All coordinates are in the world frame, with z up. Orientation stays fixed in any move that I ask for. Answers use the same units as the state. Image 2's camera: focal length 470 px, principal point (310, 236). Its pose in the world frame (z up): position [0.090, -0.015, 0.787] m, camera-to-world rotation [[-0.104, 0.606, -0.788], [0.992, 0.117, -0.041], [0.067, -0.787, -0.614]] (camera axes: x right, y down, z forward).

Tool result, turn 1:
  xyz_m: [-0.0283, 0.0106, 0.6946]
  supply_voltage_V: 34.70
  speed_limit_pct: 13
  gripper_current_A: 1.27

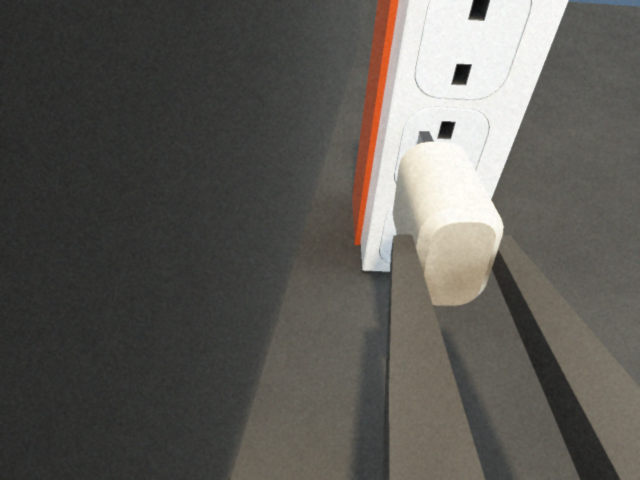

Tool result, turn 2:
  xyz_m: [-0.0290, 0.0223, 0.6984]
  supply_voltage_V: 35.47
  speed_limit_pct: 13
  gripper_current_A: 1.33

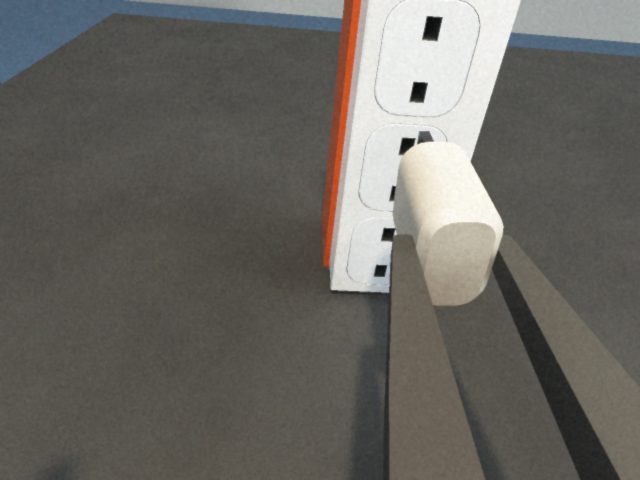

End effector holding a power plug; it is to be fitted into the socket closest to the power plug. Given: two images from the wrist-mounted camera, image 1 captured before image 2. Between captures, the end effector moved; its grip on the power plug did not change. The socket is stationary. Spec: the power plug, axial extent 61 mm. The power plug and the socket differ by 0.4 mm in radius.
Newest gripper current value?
1.33 A
